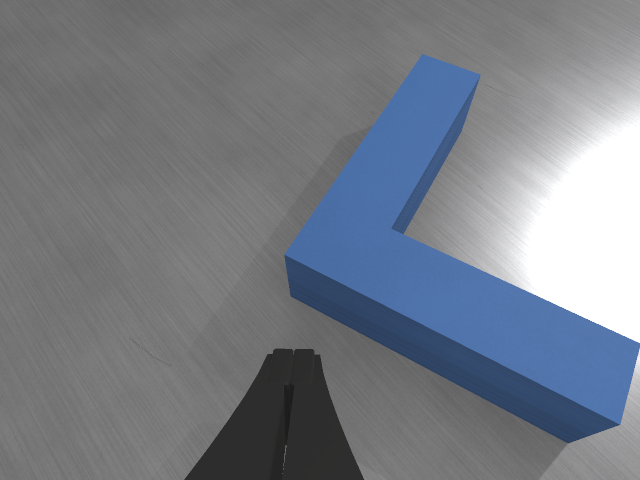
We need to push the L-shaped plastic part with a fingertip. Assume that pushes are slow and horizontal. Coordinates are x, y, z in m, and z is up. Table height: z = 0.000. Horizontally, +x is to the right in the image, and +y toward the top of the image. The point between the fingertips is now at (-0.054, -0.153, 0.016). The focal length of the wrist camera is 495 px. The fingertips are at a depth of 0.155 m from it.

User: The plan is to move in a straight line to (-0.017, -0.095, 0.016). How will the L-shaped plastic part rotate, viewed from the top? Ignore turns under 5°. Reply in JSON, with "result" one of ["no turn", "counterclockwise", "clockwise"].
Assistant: {"result": "clockwise"}

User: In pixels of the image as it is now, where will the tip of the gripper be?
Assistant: (398, 219)

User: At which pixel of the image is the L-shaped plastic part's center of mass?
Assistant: (422, 239)

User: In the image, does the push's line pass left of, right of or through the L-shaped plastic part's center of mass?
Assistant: Left of it
